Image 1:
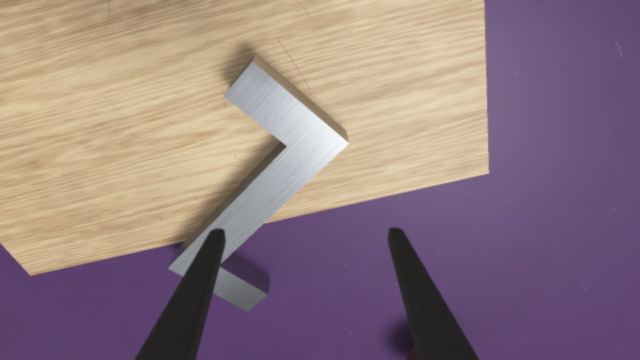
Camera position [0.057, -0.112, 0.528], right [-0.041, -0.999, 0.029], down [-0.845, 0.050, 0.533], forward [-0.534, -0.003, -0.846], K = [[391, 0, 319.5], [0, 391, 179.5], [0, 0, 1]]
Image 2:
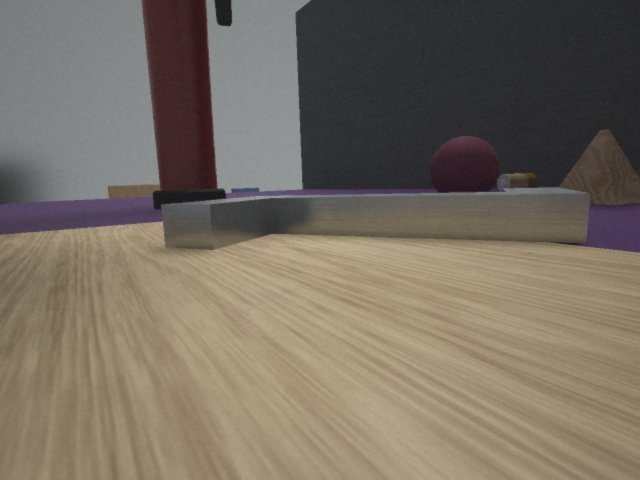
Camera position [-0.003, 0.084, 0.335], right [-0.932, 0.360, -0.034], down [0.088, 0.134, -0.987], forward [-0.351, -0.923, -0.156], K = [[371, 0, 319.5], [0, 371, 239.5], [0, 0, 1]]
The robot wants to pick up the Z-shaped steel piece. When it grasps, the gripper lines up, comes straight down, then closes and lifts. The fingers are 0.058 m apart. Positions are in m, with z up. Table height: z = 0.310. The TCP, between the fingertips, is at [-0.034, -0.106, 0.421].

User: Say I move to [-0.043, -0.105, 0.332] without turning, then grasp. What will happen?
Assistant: The fingers miss it, and close on air.

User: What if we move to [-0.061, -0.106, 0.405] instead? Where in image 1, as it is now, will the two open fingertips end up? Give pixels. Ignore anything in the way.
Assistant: [242, 259] and [378, 258]

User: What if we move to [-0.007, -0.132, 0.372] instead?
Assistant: [294, 108] and [429, 108]

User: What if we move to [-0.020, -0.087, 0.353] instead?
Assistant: [204, 122] and [324, 122]

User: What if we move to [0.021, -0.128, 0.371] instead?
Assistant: [279, 38] and [427, 39]

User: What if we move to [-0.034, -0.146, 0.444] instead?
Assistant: [343, 279] and [531, 277]

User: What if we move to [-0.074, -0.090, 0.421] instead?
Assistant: [200, 312] and [342, 310]

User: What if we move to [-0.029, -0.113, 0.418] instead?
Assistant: [242, 218] and [405, 217]
